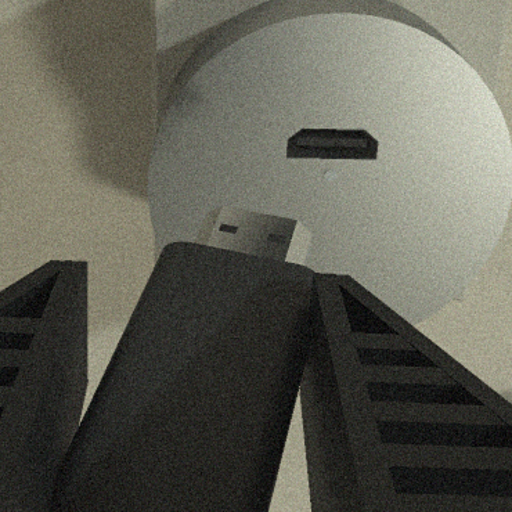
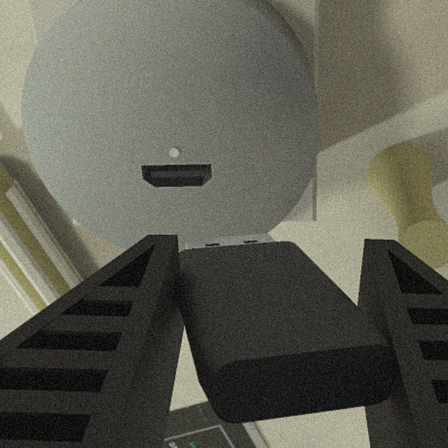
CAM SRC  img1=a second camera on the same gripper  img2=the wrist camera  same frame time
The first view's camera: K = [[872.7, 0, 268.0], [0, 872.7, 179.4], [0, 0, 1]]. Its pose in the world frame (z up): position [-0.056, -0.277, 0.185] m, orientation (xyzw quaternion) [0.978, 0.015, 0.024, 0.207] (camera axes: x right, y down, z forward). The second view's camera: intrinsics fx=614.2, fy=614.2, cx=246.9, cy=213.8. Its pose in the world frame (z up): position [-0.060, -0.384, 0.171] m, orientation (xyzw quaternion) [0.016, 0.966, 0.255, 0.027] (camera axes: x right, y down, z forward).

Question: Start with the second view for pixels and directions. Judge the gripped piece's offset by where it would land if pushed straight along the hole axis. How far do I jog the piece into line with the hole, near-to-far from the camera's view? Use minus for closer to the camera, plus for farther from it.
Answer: +4 mm
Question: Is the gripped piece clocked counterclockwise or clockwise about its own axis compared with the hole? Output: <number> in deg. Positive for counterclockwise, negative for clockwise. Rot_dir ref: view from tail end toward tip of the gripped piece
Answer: -2
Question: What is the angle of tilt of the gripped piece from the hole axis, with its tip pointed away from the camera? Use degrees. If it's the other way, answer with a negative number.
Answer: 19
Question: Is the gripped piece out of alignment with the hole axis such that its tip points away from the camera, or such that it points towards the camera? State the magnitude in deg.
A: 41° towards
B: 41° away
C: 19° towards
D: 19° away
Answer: D
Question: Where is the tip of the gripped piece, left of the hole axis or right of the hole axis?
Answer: Right
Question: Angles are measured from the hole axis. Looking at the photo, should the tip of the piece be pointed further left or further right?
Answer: It should be pointed further right.
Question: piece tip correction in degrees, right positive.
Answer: 10
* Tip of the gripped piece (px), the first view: [259, 224]
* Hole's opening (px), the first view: [332, 143]
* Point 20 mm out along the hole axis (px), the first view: [348, 197]
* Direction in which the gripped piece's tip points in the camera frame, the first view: [0.22, -0.61, 0.76]
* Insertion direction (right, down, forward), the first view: [-0.04, -0.41, 0.91]
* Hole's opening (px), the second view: [177, 175]
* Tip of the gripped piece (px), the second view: [227, 249]
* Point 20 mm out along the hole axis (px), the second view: [161, 224]
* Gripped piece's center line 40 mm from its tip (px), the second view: [292, 358]
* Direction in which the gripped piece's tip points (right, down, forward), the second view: [-0.20, -0.23, 0.95]
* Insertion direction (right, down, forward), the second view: [0.04, -0.49, 0.87]
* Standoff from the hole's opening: 29 mm
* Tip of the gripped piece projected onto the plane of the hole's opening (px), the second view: [237, 174]
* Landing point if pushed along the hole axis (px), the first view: [253, 142]
